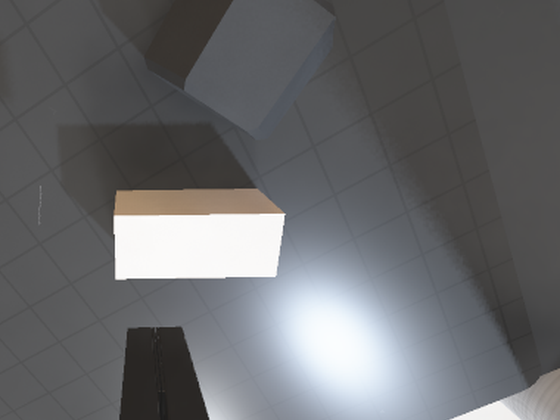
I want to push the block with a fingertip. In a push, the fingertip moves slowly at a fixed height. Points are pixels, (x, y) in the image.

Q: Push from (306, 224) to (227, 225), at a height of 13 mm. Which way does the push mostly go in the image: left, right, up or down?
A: left

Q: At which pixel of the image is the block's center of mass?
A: (191, 231)

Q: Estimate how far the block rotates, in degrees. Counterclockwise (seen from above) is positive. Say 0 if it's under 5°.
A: 0
